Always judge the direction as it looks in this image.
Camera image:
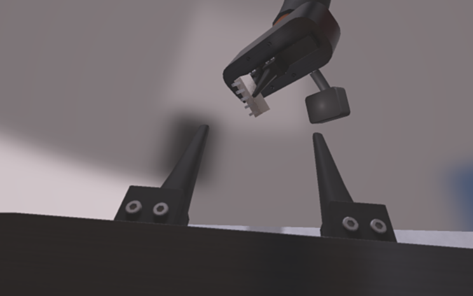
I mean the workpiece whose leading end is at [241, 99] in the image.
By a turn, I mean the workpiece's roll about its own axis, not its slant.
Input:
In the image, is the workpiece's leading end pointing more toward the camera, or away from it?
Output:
Toward
